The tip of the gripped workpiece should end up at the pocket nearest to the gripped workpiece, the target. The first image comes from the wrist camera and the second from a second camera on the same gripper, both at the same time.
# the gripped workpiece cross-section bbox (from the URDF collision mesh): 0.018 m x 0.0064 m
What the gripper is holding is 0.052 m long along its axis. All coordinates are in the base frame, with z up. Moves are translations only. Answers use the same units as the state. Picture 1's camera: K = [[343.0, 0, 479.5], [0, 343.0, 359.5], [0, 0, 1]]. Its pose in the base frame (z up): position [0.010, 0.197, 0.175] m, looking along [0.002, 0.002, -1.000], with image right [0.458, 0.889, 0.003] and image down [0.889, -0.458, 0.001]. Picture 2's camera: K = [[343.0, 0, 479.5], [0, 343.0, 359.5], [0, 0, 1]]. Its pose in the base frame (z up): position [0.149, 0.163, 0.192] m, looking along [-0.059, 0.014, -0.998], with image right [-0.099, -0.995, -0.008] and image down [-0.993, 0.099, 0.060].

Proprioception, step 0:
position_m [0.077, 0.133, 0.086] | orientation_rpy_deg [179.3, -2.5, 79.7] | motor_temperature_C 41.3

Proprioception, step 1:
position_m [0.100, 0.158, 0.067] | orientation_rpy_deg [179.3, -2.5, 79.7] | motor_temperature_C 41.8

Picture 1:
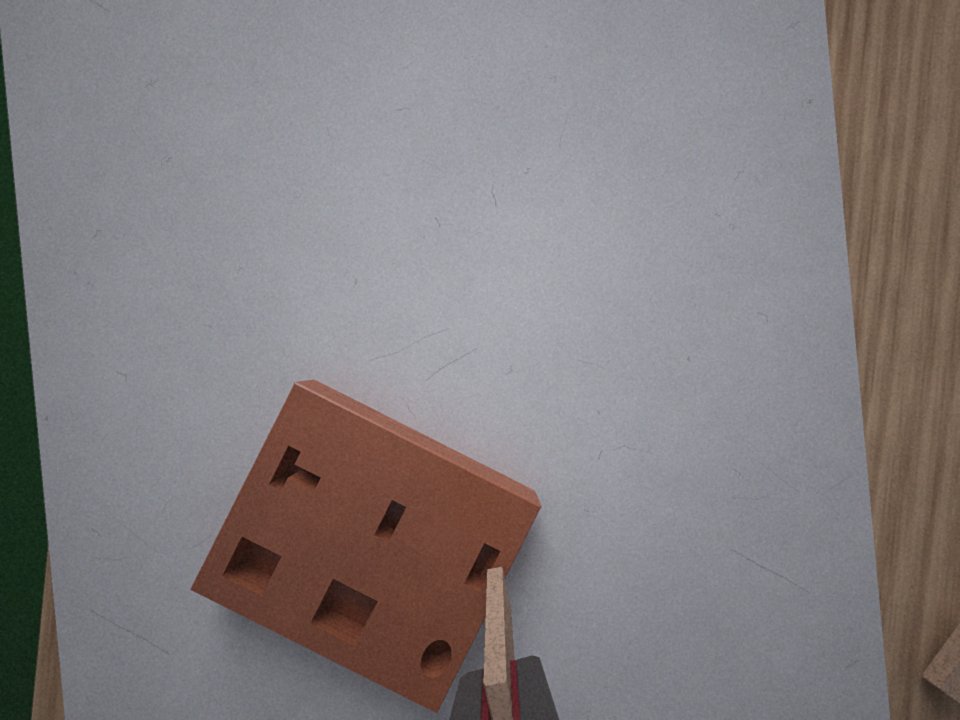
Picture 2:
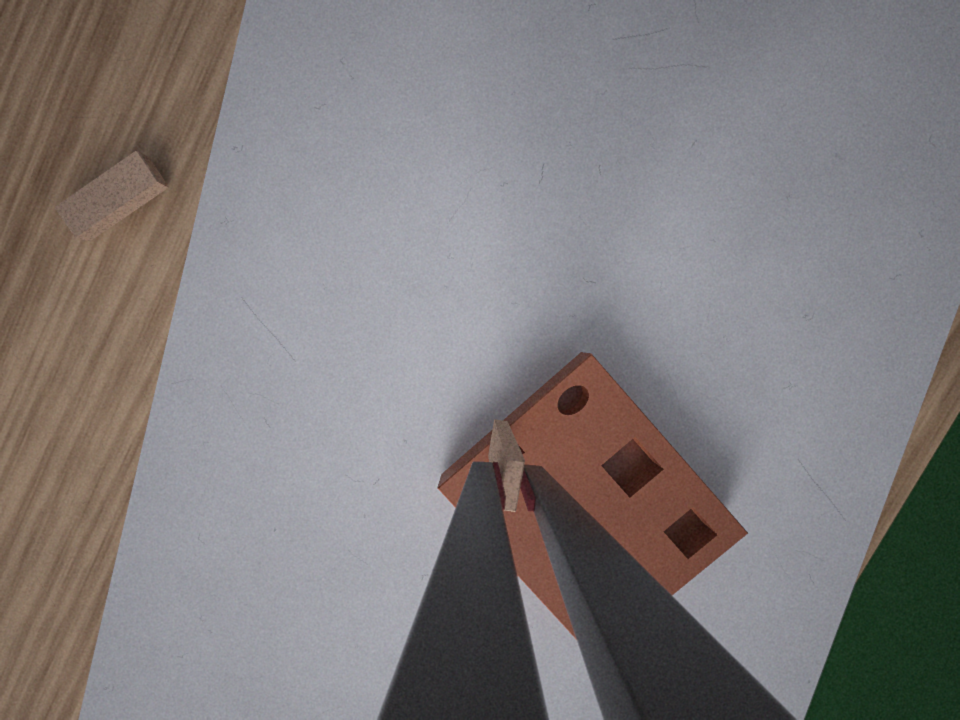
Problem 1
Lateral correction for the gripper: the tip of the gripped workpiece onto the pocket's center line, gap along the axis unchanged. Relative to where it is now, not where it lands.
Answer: [-0.011, -0.002, 0.000]
